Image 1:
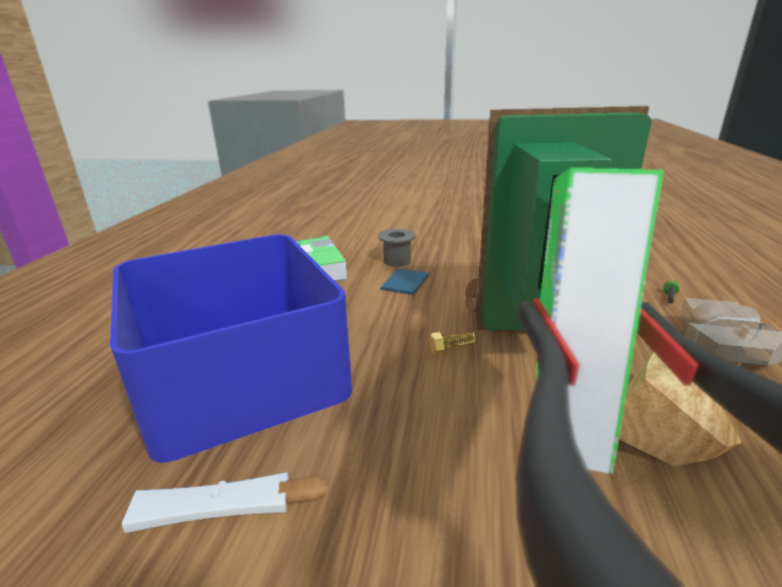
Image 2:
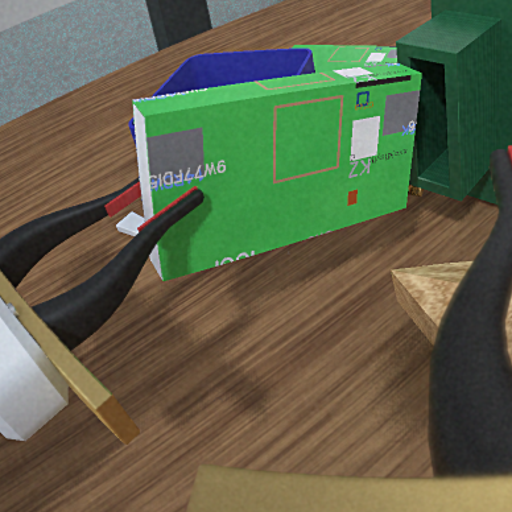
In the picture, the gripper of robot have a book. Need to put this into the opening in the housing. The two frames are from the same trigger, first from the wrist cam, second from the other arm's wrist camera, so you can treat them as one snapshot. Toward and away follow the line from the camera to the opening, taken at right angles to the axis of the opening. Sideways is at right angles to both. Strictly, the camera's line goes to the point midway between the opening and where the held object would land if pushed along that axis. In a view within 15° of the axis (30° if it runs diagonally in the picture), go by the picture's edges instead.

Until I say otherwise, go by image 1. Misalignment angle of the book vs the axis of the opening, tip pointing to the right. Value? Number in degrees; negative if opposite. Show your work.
Tip at (565, 254)
50 mm back along its center line: (571, 273)
If it were straight, that would be at (610, 305)
The difference has a component of 41.1 px to the left
At about 2.73 px/mm, that's 41.1 / 2.73 = 15.1 mm
Its rear end leans asin(15.1 / 50) = 18° that way, so its tip points to the right
Answer: 18
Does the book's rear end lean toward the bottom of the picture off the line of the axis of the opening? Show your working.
Tip at (565, 254)
50 mm back along its center line: (571, 273)
If it were straight, that would be at (610, 305)
The difference has a component of 28.8 px toward the top of the picture
At about 2.5 px/mm, that's 28.8 / 2.5 = 11.5 mm
Its rear end leans asin(11.5 / 50) = 13° that way, so its tip points toward the bottom of the picture
Answer: no
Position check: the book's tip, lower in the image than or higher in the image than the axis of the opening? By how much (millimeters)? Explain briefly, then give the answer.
Tip at (565, 254), opening at (562, 245)
Gap along the axis ≈ 17.5 mm
Pushed straight in, it lands at (553, 241)
Its miss has a component of 3.4 px toward the top of the picture
Scale that way ≈ 1.91 px/mm
Offset = 3.4 / 1.91 = 1.8 mm
Answer: 1.8 mm higher
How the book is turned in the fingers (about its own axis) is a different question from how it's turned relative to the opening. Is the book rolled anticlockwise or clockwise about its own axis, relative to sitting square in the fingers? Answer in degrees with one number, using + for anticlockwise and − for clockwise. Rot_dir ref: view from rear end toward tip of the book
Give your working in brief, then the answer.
Across its tip, its midline runs from (545, 253) to (585, 256)
Square in the fingers, that would run from (545, 254) to (585, 255)
So it's rolled about 2° clockwise
Answer: -2
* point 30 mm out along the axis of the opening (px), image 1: (584, 269)
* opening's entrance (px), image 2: (429, 125)
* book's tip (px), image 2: (402, 137)
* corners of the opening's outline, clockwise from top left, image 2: (409, 58), (443, 65), (448, 187), (418, 177)
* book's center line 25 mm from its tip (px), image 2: (358, 146)
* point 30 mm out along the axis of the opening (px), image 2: (396, 156)
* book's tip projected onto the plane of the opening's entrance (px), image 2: (421, 120)
